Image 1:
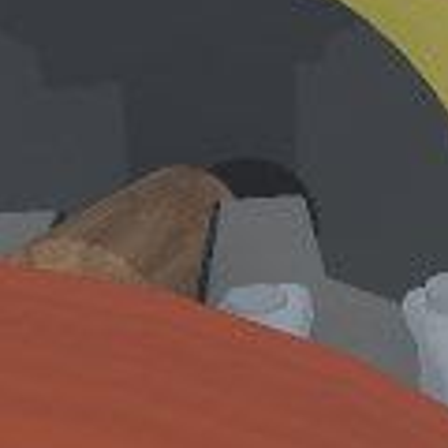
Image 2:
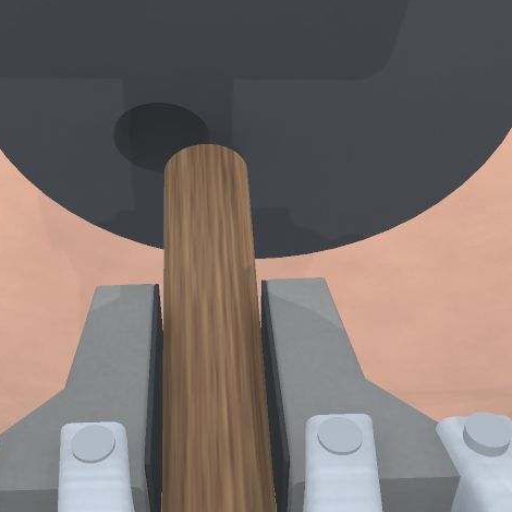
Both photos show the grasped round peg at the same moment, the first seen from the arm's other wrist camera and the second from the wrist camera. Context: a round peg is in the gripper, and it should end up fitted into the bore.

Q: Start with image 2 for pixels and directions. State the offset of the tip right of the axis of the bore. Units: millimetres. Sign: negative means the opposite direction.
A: 7.8
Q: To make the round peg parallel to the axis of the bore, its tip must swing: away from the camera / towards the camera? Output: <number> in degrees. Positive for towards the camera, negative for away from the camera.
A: 1
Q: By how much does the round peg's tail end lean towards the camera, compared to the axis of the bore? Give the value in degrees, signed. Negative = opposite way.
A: 1
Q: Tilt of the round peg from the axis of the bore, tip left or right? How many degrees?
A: left, 4 deg
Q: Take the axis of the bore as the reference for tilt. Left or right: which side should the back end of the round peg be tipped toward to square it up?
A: Left
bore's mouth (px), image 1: (249,227)
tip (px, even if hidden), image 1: (183,224)
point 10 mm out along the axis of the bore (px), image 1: (249,235)
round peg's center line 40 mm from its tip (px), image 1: (134,271)
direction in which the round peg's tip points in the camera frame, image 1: [-0.04, -0.11, 0.99]
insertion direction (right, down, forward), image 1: [-0.11, -0.09, 0.99]
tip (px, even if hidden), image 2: (205,165)
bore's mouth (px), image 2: (162,139)
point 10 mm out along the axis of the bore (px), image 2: (157,182)
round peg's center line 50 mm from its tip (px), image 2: (216,445)
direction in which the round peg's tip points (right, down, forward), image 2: [-0.02, -0.80, 0.59]
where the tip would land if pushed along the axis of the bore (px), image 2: (206,145)
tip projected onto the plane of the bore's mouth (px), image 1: (185,220)
